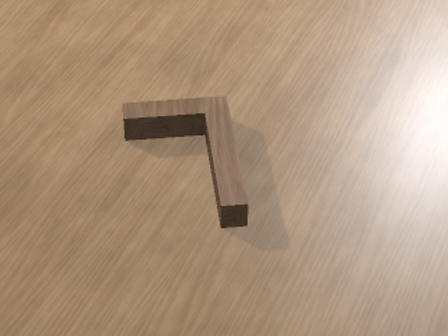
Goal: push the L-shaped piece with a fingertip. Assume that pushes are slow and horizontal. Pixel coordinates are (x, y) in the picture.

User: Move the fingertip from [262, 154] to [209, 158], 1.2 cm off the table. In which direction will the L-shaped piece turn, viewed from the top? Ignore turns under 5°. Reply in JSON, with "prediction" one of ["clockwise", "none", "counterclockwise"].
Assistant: {"prediction": "clockwise"}

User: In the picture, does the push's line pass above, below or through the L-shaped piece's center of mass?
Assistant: Below it

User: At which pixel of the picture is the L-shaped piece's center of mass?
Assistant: [202, 144]

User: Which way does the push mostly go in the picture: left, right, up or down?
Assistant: left
